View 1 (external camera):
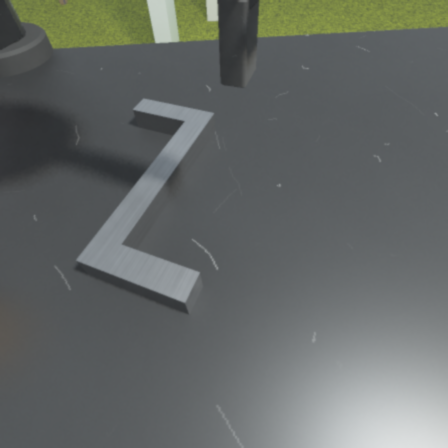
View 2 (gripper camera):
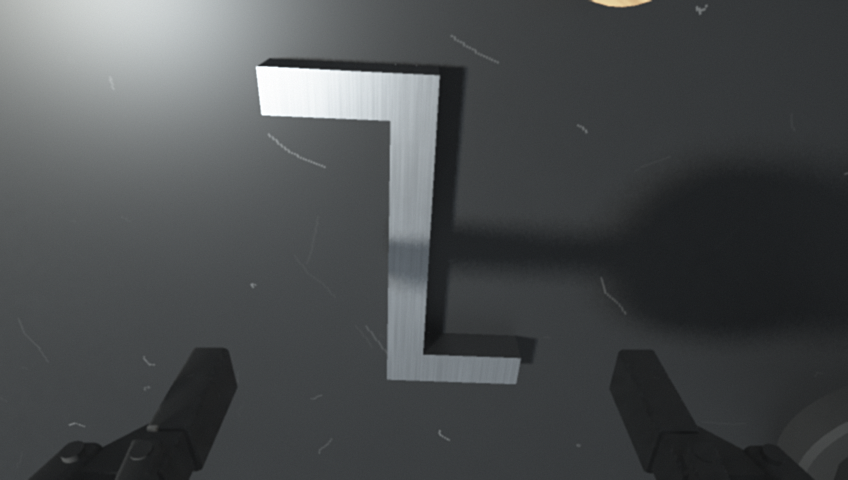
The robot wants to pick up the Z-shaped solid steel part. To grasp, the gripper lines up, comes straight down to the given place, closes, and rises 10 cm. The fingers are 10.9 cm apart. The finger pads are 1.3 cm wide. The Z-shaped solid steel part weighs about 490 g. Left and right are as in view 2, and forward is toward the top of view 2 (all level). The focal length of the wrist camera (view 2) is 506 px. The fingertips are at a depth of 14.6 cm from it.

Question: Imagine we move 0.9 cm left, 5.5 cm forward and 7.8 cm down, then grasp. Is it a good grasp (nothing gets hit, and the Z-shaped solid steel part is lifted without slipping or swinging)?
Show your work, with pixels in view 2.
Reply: Open fingertips: [251, 105] and [547, 107]
Their height above the table: 0.8 cm
Way in: clear.
The fingers overlap it by 0.8 cm from their tips.
Width at the pads: 6.2 cm
Once gripped, the pads press on it about 5° from head-on.
Weight: about 490 g
Center of mass: [409, 243], 6.1 cm horizontally from the middle of where it's gripped
That's more twist than the pads can resist.
Answer: No.

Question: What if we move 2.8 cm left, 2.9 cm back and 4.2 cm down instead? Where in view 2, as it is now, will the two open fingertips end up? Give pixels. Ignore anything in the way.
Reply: [211, 346] and [493, 347]

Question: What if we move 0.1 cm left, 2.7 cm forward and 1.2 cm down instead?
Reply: [225, 265] and [611, 266]

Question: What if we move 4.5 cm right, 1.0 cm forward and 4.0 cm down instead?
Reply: [396, 263] and [711, 265]

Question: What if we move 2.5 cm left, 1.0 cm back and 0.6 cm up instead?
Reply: [145, 407] and [525, 409]

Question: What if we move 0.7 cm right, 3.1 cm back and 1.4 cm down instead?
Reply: [285, 408] and [604, 409]

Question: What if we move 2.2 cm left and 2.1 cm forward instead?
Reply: [136, 310] and [544, 311]

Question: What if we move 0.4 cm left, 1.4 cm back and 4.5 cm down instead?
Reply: [269, 310] and [557, 311]

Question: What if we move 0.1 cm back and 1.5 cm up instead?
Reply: [216, 410] and [630, 412]
